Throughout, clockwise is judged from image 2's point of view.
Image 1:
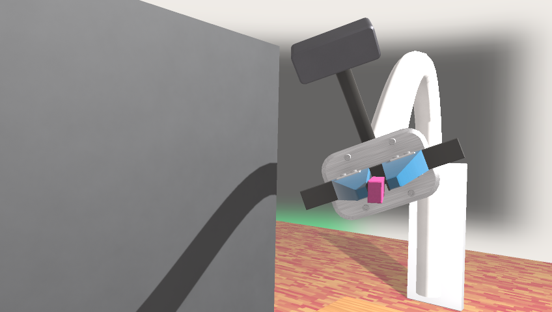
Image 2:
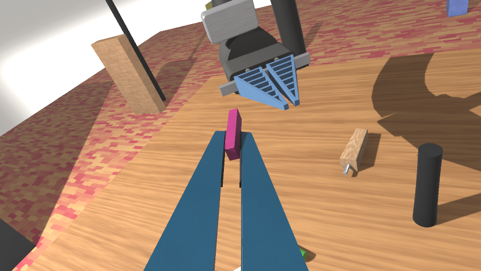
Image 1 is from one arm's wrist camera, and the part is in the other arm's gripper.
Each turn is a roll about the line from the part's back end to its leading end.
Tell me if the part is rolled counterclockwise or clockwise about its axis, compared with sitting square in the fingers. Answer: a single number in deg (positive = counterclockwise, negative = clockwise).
21
